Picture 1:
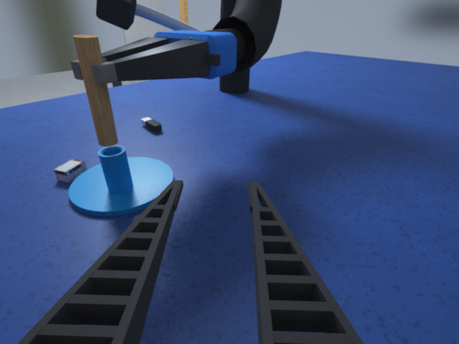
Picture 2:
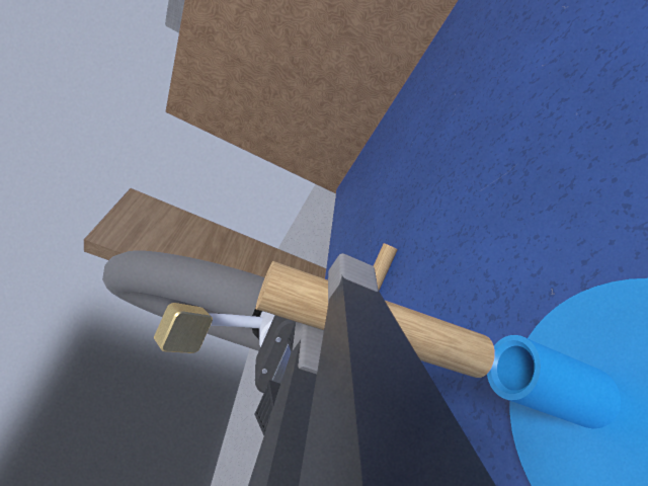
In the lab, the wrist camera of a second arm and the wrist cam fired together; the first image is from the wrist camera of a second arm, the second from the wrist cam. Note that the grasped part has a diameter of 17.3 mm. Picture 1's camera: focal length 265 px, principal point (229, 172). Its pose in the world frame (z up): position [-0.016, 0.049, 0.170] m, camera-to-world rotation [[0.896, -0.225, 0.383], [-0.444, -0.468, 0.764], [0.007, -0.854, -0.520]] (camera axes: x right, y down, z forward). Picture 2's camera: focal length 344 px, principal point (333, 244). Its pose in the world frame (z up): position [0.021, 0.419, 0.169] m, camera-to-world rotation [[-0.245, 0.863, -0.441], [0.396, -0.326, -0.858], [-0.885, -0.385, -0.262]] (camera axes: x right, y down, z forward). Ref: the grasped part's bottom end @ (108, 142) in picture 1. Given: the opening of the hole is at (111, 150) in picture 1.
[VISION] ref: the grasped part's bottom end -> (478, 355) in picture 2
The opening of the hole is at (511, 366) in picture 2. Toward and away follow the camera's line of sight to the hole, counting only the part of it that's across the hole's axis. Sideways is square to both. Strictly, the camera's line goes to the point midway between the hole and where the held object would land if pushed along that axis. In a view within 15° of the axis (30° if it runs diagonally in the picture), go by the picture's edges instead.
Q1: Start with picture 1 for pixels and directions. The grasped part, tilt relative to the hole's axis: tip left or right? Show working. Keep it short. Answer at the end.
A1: Tip at (108, 142)
50 mm back along its center line: (97, 89)
If it were straight, that would be at (95, 89)
The difference has a component of 1.9 px right
At about 1.28 px/mm, that's 1.9 / 1.28 = 1.5 mm
Its back end leans asin(1.5 / 50) = 2° that way, so its tip points left
=> left
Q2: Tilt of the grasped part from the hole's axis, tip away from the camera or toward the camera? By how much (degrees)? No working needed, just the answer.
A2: away, 3°
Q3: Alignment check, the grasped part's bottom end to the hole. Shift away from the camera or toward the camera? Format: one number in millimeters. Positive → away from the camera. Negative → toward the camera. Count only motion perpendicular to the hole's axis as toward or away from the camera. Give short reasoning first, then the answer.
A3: Picture 1: tip at (108, 142), hole at (111, 150)
Picture 2: tip at (478, 355), hole at (511, 366)
Let g be the gap along the axis, d the offset away from picture 1's camera, and s the offset to the right in picture 1
s ≈ -1.0 mm
In picture 1 it looks 8.4 mm out along the axis: 0.91 g + 0.41 d = 8.4
In picture 2 it looks 12.1 mm out along the axis: 0.69 g - 0.69 d - 0.23 s = 12.1
Solving: g = 11.7 mm, d = -5.5 mm
=> +5.5
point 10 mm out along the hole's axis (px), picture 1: (109, 141)
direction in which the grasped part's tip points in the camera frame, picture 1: [-0.05, 0.84, 0.54]
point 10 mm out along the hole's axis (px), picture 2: (492, 358)
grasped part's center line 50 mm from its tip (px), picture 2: (370, 319)
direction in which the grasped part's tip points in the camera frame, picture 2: [0.91, 0.34, 0.24]
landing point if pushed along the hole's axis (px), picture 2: (500, 364)
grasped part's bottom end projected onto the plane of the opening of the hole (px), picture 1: (111, 153)
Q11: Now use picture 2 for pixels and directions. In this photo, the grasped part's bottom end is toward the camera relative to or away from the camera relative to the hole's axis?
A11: away
